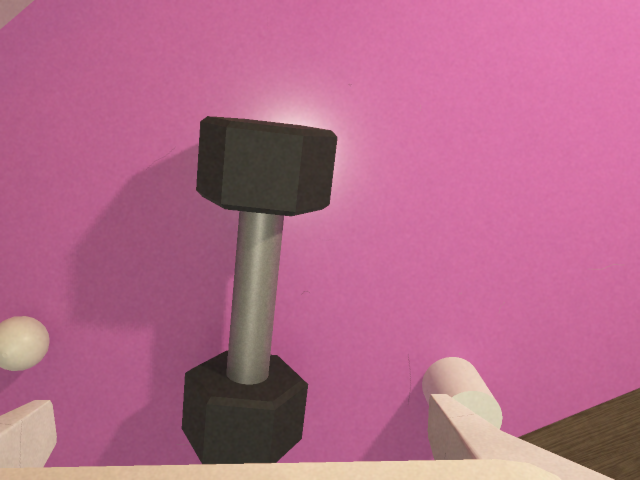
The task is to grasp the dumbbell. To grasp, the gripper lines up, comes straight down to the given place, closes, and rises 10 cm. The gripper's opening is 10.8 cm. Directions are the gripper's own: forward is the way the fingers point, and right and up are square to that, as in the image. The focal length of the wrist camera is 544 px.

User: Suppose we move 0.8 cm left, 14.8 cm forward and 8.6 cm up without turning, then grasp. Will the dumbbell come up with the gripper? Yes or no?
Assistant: No
